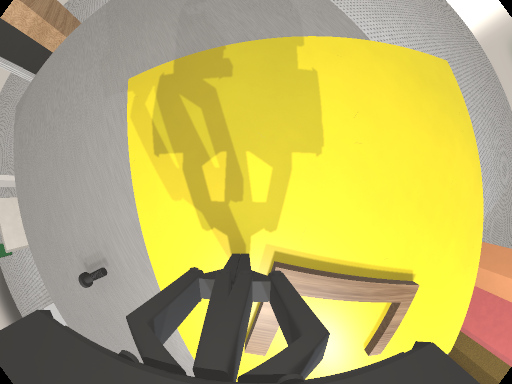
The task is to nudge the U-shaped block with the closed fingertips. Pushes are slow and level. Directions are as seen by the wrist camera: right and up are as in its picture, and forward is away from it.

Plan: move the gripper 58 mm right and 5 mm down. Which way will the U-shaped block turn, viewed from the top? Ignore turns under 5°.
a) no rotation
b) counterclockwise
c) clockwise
c
